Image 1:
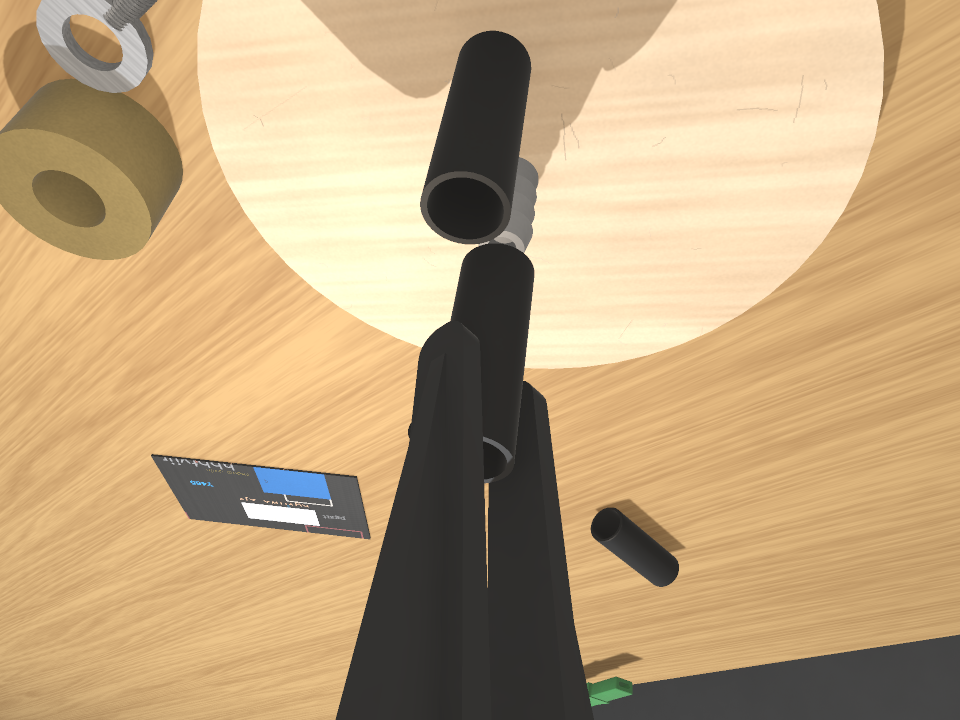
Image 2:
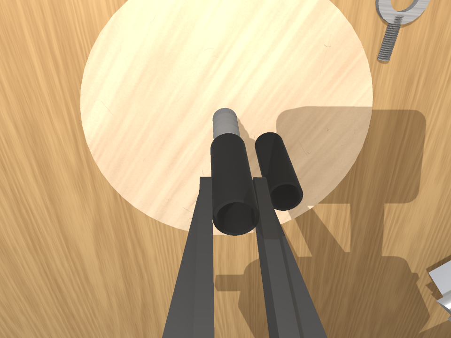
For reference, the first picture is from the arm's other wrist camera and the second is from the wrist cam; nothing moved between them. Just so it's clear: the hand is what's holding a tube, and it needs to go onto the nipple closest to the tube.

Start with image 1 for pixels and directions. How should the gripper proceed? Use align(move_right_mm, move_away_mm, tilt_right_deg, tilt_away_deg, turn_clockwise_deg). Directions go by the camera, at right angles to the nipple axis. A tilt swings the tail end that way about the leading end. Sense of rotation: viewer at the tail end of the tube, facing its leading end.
align(0.1, -0.1, 0, 0, 0)
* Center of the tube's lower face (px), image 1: [497, 270]
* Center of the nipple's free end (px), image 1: [501, 248]
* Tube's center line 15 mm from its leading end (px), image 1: [489, 325]
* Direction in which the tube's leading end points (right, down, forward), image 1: [0.12, -0.76, 0.64]
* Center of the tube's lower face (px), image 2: [227, 148]
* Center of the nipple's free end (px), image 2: [227, 141]
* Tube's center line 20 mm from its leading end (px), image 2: [231, 174]
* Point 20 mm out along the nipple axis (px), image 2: [229, 165]
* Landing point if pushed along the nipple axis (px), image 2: [227, 141]
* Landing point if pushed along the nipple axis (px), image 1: [501, 248]
